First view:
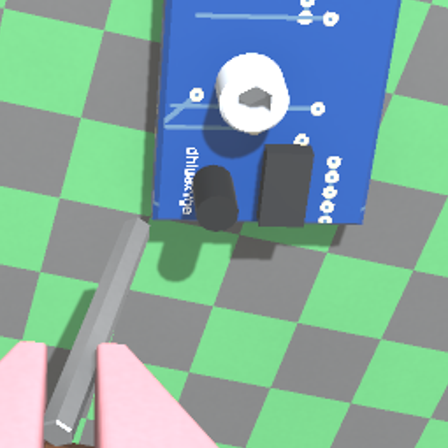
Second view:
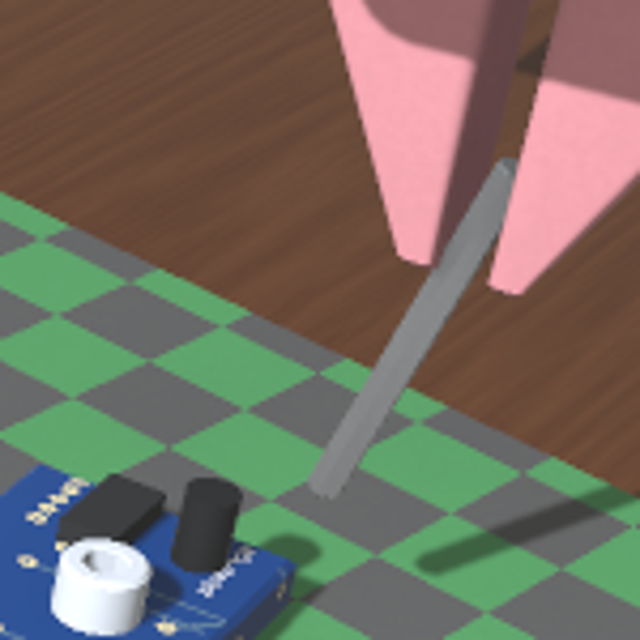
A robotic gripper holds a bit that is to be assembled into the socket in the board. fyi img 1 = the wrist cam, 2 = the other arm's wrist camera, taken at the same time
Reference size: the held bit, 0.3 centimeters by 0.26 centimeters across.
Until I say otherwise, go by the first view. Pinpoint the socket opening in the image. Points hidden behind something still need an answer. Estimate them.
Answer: (254, 104)
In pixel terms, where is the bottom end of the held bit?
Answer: (137, 228)
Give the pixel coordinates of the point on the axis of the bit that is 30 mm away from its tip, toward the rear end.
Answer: (57, 429)
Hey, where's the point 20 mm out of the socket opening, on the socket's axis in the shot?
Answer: (281, 210)
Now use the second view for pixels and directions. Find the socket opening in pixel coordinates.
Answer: (106, 561)
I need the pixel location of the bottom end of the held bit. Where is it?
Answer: (323, 488)
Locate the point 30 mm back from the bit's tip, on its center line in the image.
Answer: (512, 174)
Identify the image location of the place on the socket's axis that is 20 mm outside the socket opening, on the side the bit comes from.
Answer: (155, 337)
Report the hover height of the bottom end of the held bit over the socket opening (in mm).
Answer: 6.0 mm
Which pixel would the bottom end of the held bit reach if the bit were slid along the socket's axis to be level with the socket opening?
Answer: (306, 553)
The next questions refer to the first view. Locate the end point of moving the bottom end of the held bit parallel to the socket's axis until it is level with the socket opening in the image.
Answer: (135, 197)
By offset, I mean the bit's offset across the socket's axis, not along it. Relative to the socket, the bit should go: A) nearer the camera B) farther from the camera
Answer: A
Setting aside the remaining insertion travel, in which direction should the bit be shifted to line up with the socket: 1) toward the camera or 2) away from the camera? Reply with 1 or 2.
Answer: 1
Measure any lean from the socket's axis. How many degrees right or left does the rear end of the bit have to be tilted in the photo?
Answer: 14.0° right.
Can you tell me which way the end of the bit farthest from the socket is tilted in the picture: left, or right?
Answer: Left
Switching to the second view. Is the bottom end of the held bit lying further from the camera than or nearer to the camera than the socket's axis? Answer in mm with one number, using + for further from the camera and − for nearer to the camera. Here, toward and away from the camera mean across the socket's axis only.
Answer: 7.3
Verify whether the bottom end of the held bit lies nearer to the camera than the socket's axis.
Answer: no
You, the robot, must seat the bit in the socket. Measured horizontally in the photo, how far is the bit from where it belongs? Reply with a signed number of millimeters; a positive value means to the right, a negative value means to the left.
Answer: +14.7 mm
